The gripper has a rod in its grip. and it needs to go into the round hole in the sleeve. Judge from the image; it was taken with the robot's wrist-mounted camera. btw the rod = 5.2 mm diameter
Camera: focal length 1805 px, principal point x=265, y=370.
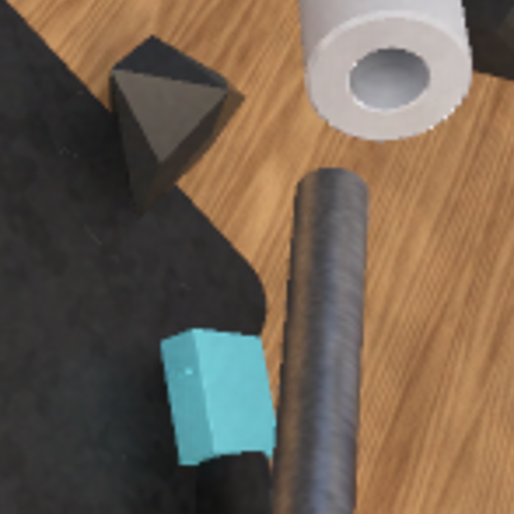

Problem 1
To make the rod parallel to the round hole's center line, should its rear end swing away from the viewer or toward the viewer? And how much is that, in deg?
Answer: Away, 1°
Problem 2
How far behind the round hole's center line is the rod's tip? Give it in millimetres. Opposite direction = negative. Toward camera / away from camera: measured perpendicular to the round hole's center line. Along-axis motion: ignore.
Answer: 1.6
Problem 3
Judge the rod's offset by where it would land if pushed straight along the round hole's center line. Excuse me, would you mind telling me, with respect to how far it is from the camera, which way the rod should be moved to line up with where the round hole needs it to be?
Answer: Nearer the camera
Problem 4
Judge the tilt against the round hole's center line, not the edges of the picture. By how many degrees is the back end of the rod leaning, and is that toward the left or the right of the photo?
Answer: 6°, toward the left.
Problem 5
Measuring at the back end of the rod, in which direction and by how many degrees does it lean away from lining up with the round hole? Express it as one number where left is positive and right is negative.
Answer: +6°
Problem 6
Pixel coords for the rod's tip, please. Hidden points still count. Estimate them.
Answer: x=332, y=194
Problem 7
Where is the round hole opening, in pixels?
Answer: x=389, y=81
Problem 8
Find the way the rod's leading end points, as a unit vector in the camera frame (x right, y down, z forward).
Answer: [0.07, -0.75, 0.66]
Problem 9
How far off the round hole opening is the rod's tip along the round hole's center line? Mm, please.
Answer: 9.5 mm
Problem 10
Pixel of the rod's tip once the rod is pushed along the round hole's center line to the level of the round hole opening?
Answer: x=324, y=105
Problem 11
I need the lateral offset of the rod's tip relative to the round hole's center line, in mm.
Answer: 5.2 mm
